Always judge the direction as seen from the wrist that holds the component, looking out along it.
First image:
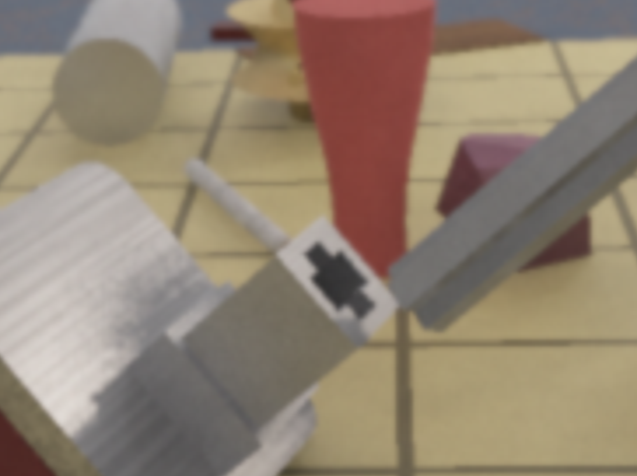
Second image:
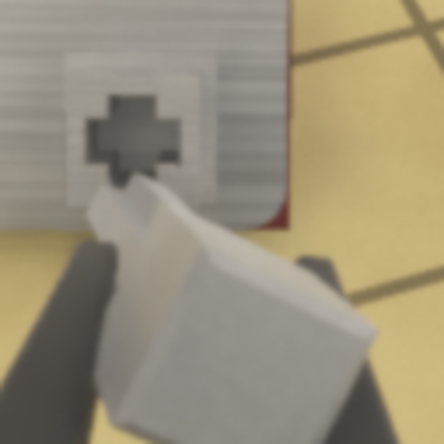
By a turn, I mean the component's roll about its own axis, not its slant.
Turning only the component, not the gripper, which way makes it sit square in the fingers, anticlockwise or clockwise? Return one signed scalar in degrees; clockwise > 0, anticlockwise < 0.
-23

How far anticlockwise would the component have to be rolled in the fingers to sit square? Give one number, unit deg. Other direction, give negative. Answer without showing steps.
+23
